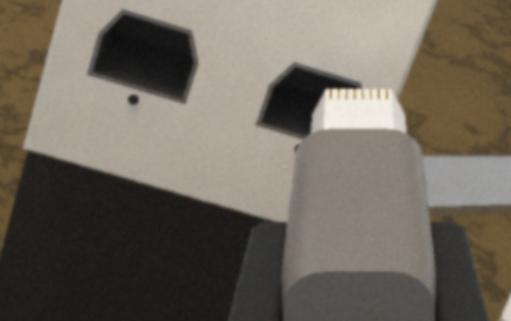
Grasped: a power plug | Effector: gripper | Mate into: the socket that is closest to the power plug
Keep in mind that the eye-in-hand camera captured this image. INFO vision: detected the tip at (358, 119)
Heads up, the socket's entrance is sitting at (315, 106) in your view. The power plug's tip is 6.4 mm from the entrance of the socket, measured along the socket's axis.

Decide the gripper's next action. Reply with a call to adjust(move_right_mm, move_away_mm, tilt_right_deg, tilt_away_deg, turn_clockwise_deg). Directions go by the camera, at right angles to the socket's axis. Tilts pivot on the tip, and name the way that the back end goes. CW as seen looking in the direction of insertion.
adjust(-7.7, 1.2, 0, 0, 19)
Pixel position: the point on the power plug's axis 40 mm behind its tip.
(358, 264)
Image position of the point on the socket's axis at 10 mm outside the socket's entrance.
(312, 134)
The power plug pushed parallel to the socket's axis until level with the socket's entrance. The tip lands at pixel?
(358, 102)
